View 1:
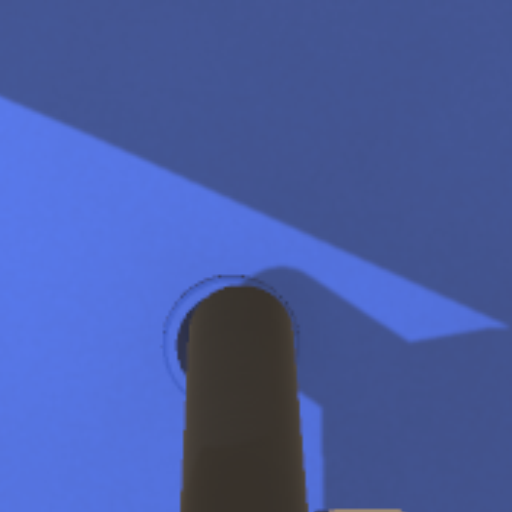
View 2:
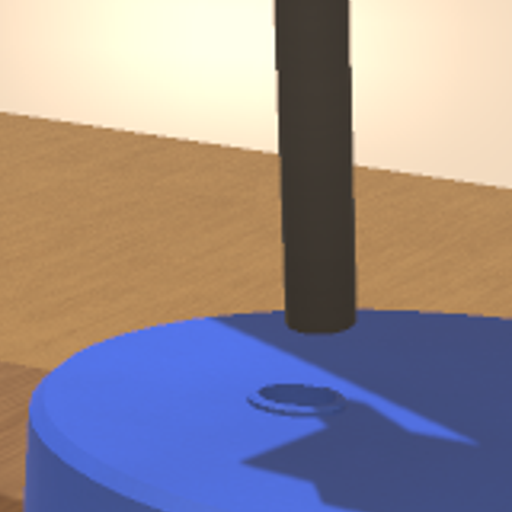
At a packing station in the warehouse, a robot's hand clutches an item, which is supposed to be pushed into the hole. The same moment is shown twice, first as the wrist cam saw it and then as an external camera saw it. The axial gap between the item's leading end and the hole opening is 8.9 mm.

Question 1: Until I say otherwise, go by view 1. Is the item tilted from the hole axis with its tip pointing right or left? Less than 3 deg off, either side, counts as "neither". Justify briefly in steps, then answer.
Tip at (240, 334)
20 mm back along its center line: (242, 441)
If it were straight, that would be at (243, 388)
The difference has a component of 0.3 px left
At about 13.86 px/mm, that's 0.3 / 13.86 = 0.0 mm
Its back end leans asin(0.0 / 20) = 0° that way
Final answer: neither
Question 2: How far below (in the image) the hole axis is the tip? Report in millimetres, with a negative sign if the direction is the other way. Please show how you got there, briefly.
Tip at (240, 334), hole at (231, 346)
Gap along the axis ≈ 8.9 mm
Pushed straight in, it lands at (240, 314)
Its miss has a component of 31.9 px up in the image
Scale that way ≈ 11.57 px/mm
Offset = 31.9 / 11.57 = 2.8 mm
Final answer: -2.8
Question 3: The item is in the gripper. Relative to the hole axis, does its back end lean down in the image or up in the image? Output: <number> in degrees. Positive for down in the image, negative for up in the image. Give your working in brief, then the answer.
Tip at (240, 334)
20 mm back along its center line: (242, 441)
If it were straight, that would be at (243, 388)
The difference has a component of 54.0 px down in the image
At about 13.87 px/mm, that's 54.0 / 13.87 = 3.9 mm
Its back end leans asin(3.9 / 20) = 11° that way, so its tip points up in the image
Final answer: 11
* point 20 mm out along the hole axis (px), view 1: (231, 398)
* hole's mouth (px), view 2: (297, 394)
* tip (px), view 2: (321, 320)
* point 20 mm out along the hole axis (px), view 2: (310, 231)
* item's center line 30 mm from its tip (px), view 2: (313, 80)
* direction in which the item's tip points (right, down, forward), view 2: [0.05, 0.90, 0.44]
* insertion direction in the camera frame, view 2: [-0.06, 0.96, 0.29]
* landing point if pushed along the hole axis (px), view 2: (315, 391)
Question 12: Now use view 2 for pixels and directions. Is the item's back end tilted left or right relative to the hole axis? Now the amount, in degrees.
left, 6 deg
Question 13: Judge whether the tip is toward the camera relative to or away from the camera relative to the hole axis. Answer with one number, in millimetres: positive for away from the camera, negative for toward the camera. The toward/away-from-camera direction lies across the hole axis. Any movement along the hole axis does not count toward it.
1.9
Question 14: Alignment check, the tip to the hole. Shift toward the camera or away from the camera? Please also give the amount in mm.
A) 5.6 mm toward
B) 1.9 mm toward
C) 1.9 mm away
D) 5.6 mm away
B
